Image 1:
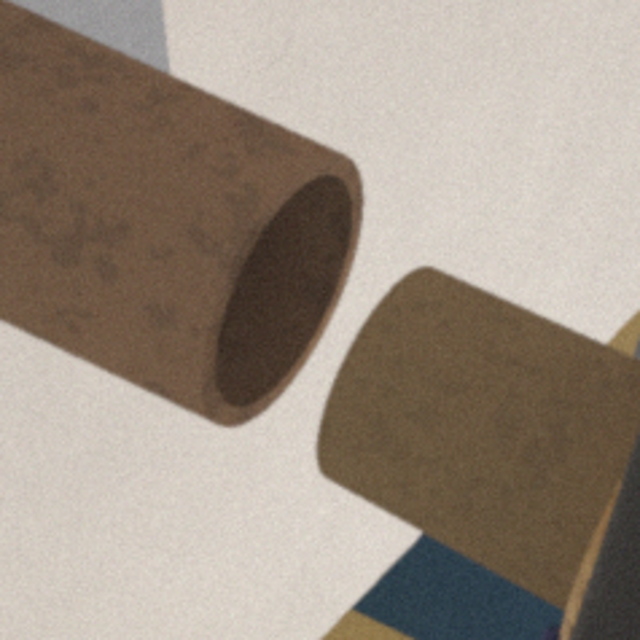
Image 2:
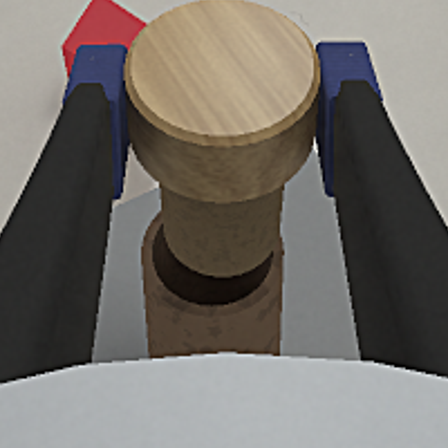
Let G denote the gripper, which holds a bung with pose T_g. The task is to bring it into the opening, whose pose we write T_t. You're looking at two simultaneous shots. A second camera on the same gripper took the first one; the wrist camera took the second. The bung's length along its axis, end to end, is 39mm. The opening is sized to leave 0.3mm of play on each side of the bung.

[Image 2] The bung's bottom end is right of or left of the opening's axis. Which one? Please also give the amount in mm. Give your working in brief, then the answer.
Tip at x=221, y=223, opening at x=212, y=250
Gap along the axis ≈ 11.2 mm
Pushed straight in, it lands at x=222, y=264
Its miss has a component of 9.4 px right
Scale that way ≈ 5.66 px/mm
Offset = 9.4 / 5.66 = 1.7 mm
=> right, 1.7 mm
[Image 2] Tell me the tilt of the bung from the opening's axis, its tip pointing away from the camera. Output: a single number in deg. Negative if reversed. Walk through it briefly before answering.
Tip at x=221, y=223
30 mm back along its center line: x=222, y=101
If it were straight, that would be at x=220, y=97
The difference has a component of 4.4 px closer to the camera
At about 4.92 px/mm, that's 4.4 / 4.92 = 0.9 mm
Its rear end leans asin(0.9 / 30) = 2° that way, so its tip points farther from the camera
=> 2
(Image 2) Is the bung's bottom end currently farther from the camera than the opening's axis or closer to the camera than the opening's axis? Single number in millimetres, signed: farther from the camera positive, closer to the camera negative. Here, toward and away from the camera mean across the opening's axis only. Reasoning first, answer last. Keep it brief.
Image 2: tip at x=221, y=223, opening at x=212, y=250
Image 1: tip at x=382, y=373, opening at x=286, y=292
Let g be the gap along the axis, d the offset away from image 2's camera, and s the offset to the right in image 2
s ≈ 1.7 mm
In image 2 it looks 4.2 mm out along the axis: 0.58 g + 0.81 d - 0.01 s = 4.2
In image 1 it looks 9.7 mm out along the axis: 0.93 g + 0.33 d + 0.16 s = 9.7
Solving: g = 11.1 mm, d = -2.8 mm
=> -2.8
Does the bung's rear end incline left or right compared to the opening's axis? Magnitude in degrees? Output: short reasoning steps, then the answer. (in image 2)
Tip at x=221, y=223
30 mm back along its center line: x=222, y=101
If it were straight, that would be at x=220, y=97
The difference has a component of 1.7 px right
At about 6.49 px/mm, that's 1.7 / 6.49 = 0.3 mm
Its rear end leans asin(0.3 / 30) = 1° that way, so its tip points left
=> right, 1 degree
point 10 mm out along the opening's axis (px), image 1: x=390, y=341
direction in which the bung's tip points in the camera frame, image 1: [-0.89, -0.44, 0.13]
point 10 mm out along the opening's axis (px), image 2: x=211, y=213
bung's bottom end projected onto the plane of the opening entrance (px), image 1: x=265, y=318
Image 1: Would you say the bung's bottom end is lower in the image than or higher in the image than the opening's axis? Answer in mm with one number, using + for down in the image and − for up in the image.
2.8
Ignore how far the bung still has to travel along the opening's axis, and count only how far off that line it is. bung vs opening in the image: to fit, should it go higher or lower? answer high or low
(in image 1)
high
